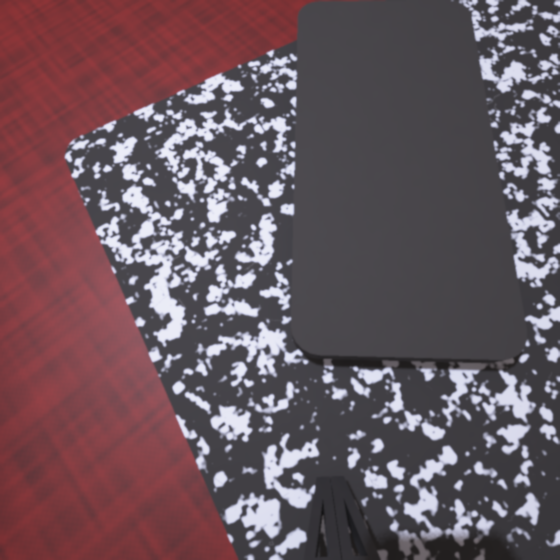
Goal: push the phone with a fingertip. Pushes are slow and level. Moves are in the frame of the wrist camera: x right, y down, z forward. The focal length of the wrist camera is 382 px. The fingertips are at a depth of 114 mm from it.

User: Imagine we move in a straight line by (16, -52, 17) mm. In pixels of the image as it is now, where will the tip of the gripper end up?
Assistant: (370, 306)

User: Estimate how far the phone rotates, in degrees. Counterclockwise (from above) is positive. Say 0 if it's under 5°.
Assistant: 0
